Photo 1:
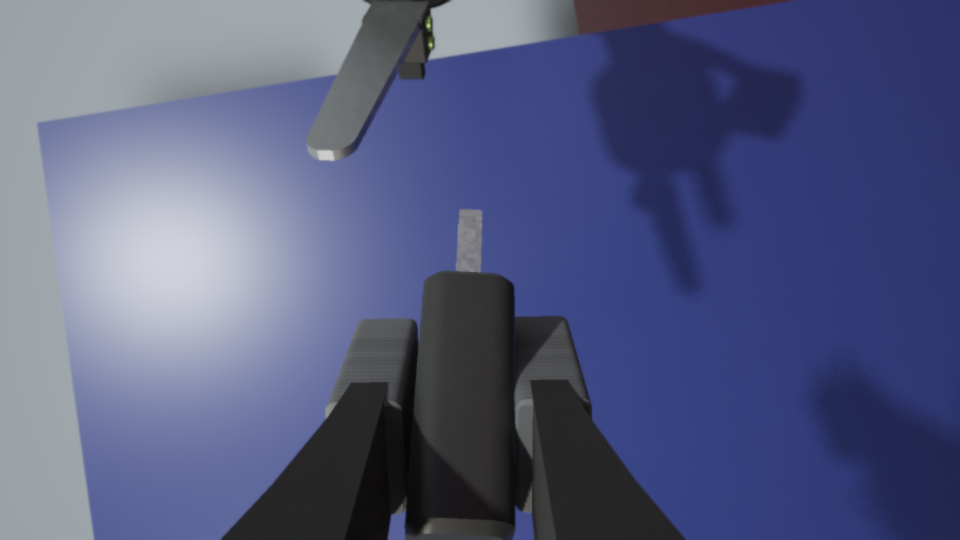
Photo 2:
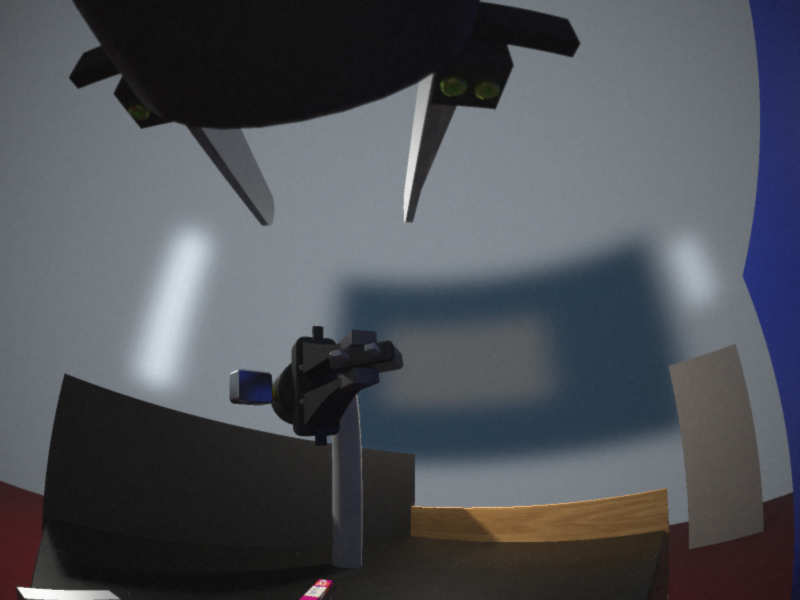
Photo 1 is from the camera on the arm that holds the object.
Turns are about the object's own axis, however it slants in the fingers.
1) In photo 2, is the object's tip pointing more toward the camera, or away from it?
Toward

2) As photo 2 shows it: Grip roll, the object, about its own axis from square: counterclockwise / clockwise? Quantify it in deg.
Counterclockwise, 4°

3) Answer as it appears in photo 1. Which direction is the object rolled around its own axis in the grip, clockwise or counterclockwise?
Clockwise

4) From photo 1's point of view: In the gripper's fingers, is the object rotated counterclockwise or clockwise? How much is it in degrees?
Clockwise, 4°

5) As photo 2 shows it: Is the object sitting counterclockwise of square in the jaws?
Yes
